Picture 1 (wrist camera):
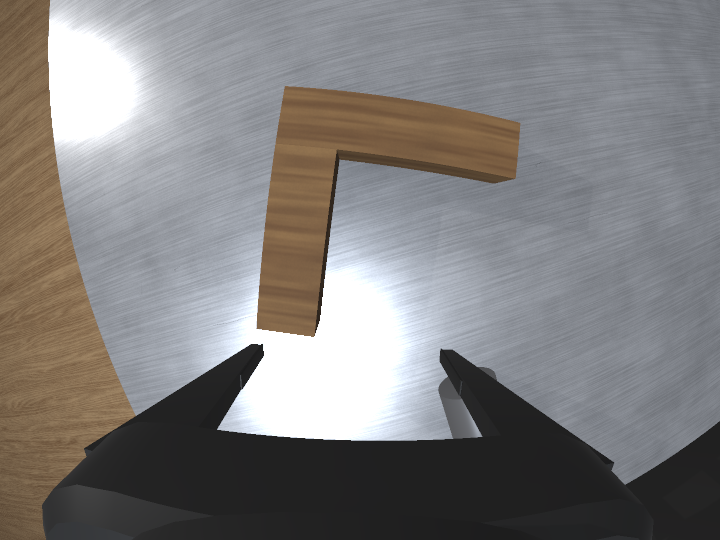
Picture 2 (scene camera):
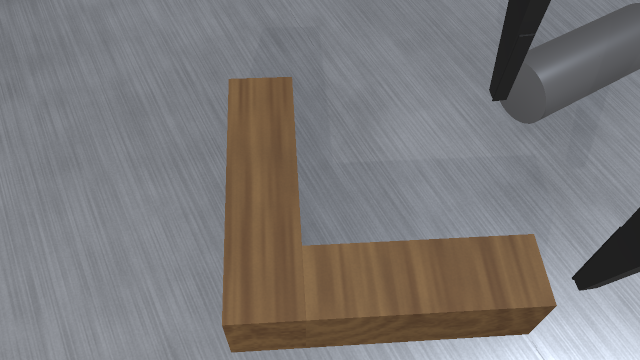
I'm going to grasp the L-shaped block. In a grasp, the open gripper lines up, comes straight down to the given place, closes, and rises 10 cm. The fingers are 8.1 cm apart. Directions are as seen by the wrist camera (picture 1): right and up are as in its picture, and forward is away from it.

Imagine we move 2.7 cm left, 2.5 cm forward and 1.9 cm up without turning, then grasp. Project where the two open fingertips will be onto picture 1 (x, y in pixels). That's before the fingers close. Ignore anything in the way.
(226, 303) and (379, 309)

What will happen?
It's held firmly, and lifts cleanly.
